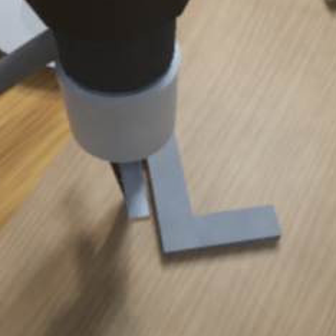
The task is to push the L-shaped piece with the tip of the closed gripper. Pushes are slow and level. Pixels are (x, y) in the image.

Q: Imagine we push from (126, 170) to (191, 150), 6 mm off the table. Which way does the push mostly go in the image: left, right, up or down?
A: right

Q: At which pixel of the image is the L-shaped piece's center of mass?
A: (194, 204)

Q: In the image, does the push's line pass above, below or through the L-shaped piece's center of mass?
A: Above it

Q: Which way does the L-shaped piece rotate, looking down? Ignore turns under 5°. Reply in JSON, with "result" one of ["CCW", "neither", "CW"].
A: {"result": "CW"}
